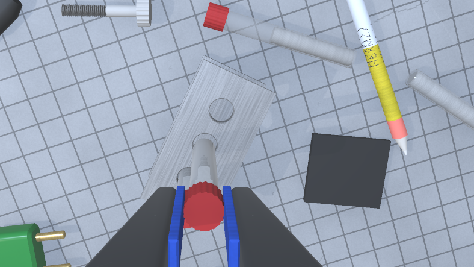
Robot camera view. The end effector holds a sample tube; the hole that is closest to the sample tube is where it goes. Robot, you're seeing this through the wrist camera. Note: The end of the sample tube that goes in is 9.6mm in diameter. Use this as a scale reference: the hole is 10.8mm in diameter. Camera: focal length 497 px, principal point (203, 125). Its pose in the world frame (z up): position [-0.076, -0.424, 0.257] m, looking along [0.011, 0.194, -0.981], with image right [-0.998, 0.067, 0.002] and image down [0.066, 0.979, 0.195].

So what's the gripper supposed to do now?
It's lined up and straight, so push it straight in.
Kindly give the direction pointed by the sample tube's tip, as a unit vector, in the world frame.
[0.00, 0.00, -1.00]
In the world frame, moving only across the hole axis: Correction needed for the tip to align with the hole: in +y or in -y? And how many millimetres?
0.0 mm
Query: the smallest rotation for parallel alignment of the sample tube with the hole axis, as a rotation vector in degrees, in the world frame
[0, 0, 0]
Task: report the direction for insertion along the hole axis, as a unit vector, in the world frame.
[0.00, 0.00, -1.00]
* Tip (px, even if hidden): (203, 148)
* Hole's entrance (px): (205, 145)
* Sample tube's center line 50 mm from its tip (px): (203, 183)
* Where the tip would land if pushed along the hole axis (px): (203, 145)
